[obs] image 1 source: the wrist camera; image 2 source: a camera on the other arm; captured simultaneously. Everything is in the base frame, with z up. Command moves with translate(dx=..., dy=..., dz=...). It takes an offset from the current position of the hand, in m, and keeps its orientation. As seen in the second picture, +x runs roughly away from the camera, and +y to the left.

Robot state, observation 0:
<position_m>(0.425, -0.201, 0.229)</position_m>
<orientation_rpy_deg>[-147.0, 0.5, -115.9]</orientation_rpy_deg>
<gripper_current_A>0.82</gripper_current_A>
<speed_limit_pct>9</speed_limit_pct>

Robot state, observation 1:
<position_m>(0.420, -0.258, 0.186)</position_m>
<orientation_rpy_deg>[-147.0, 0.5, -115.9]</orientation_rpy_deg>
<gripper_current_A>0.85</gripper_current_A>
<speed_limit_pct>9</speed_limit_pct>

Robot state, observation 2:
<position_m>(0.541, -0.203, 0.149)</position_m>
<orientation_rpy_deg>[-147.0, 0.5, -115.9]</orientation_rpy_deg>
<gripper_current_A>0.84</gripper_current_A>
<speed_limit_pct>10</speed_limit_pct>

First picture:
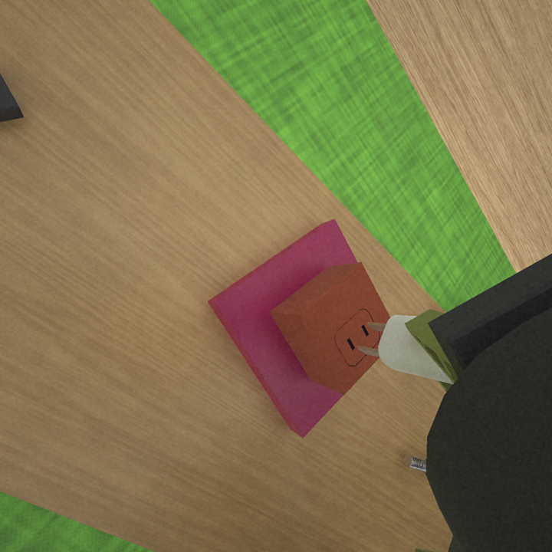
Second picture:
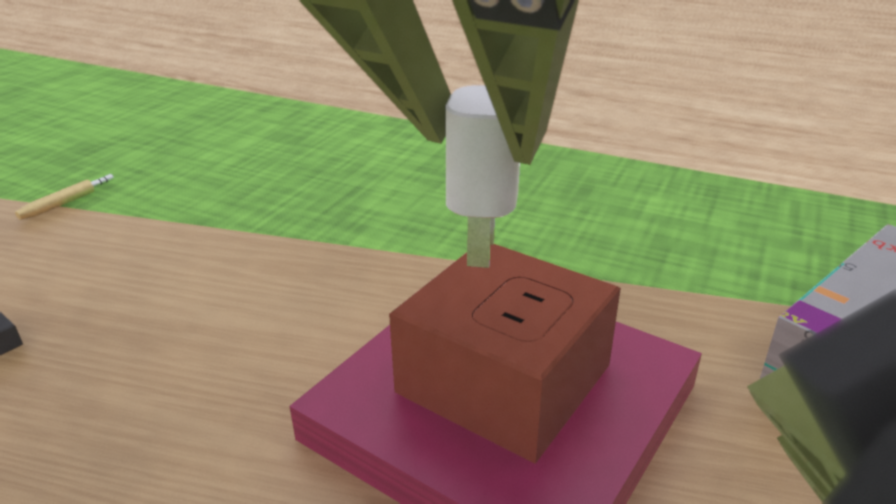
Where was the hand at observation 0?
(0.425, -0.201, 0.229)

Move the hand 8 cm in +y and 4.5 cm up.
translate(dx=0.000, dy=0.080, dz=0.045)

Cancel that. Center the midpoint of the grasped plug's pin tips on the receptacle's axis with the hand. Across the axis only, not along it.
translate(dx=0.004, dy=-0.013, dz=0.000)
